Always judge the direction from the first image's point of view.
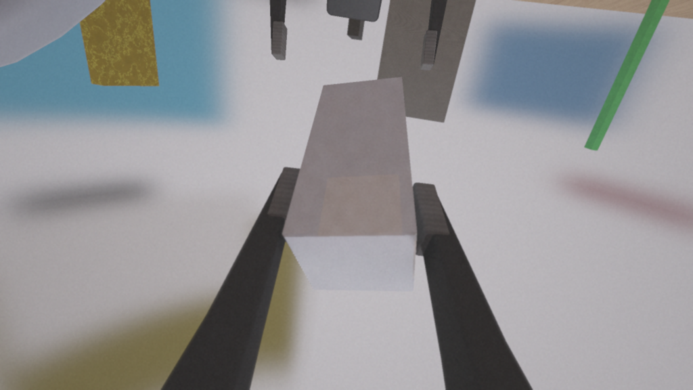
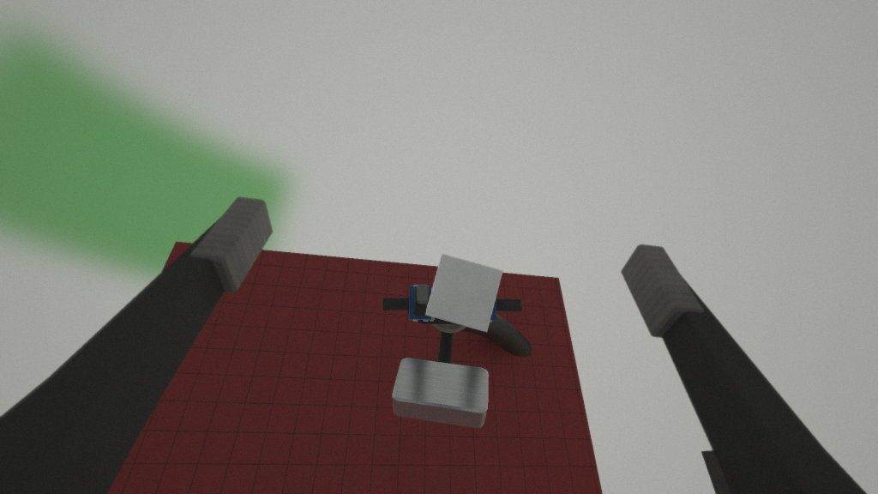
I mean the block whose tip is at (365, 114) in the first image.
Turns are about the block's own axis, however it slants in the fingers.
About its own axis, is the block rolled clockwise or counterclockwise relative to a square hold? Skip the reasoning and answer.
counterclockwise
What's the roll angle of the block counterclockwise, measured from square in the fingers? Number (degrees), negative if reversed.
15.1
